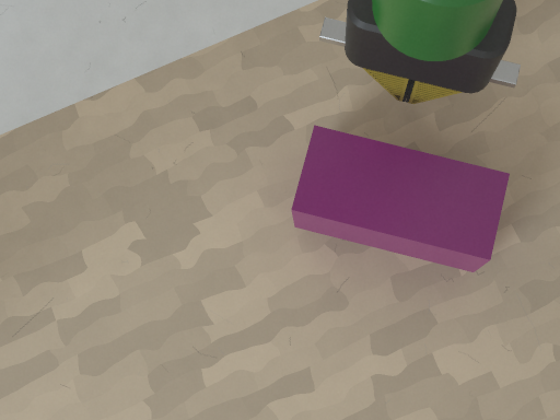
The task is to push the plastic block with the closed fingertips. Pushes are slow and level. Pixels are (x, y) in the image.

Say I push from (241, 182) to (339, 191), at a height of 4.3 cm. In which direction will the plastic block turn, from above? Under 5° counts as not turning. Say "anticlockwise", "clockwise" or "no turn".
no turn
